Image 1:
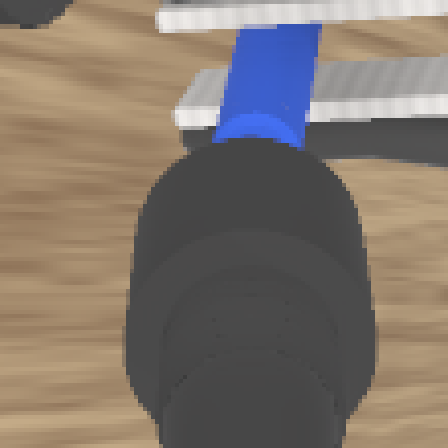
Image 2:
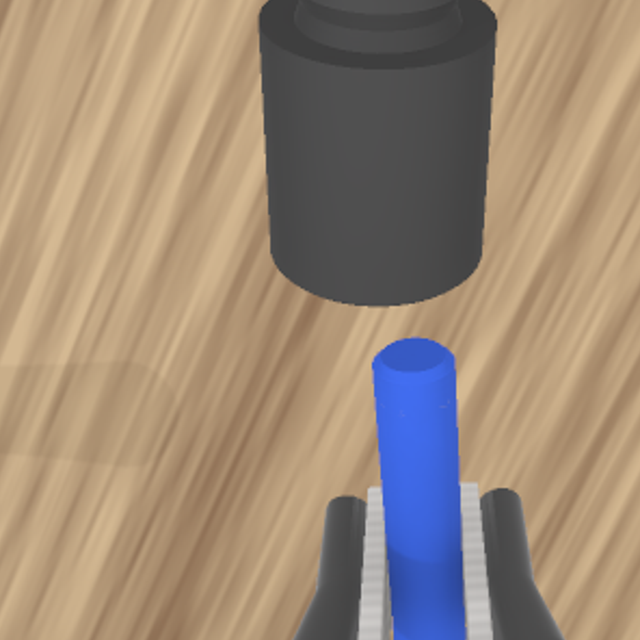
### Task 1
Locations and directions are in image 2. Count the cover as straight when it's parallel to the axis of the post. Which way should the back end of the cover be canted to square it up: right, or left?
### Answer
It should be canted left.

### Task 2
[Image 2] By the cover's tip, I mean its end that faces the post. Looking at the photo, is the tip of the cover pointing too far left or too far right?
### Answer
It's pointing too far left.

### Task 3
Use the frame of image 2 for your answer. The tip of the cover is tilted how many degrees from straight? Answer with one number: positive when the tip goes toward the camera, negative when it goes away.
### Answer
-6°

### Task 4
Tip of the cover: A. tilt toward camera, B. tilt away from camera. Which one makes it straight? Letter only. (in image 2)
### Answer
A

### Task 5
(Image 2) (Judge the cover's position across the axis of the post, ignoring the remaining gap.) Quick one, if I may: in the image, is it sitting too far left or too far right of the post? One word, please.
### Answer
left
